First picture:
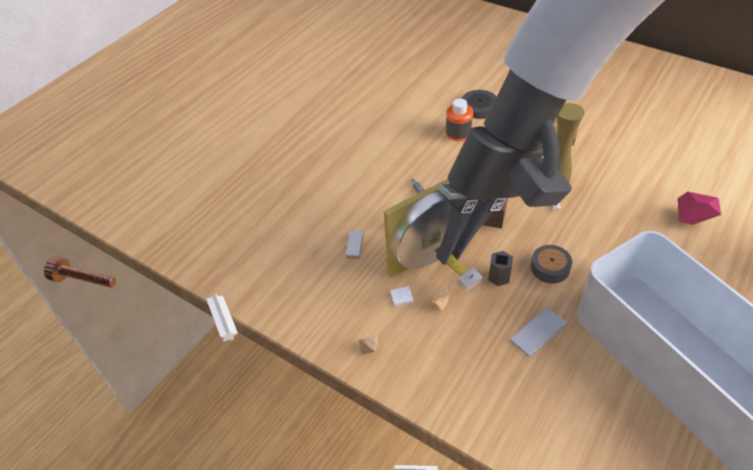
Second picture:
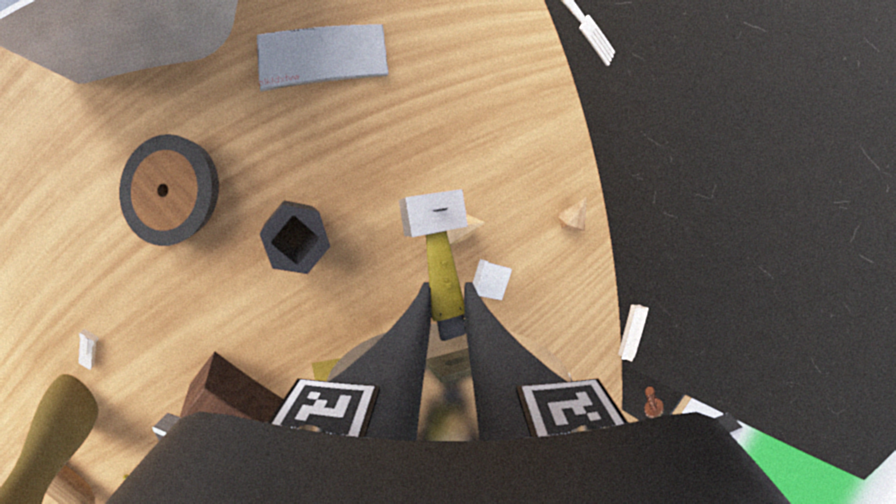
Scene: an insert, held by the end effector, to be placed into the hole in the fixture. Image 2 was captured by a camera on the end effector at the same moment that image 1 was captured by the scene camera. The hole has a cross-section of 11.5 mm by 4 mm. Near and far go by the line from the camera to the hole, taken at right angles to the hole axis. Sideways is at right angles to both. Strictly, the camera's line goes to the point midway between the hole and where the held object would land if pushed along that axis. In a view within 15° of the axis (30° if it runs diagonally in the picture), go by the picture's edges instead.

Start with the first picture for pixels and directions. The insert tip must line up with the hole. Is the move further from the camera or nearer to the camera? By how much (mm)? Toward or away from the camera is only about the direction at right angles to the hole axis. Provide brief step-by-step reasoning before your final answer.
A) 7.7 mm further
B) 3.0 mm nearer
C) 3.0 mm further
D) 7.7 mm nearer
The first picture: tip at (438, 248), hole at (432, 240)
The second picture: tip at (453, 336), hole at (458, 360)
Let g be the gap along the axis, d the offset away from the first picture's camera, and s the offset to the right in the first picture
s ≈ -0.7 mm
In the first picture it looks 10.0 mm out along the axis: 0.85 g + 0.52 d = 10.0
In the second picture it looks -2.1 mm across the axis (right is positive): -0.84 d - 0.54 s = -2.1
Solving: g = 10.0 mm, d = 3.0 mm
Answer: B
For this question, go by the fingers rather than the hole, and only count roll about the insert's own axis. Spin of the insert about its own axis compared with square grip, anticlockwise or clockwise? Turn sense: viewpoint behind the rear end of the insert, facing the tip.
Anticlockwise
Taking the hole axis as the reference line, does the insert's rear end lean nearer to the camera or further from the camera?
Further
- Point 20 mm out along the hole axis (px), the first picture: (443, 252)
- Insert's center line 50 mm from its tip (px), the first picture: (470, 280)
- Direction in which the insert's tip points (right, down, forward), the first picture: [-0.62, -0.66, 0.42]
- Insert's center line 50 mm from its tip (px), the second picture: (432, 209)
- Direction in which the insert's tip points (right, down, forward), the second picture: [0.16, 0.98, 0.14]
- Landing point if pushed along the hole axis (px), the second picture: (453, 357)
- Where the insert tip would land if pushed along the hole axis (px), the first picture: (432, 242)
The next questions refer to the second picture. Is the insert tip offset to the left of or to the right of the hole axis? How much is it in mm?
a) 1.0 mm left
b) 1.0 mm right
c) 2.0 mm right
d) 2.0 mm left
d
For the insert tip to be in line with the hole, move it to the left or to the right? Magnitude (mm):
Right, 2.0 mm
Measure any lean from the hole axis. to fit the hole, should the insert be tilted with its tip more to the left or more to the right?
left
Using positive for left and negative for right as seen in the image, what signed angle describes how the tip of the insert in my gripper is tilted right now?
-9°
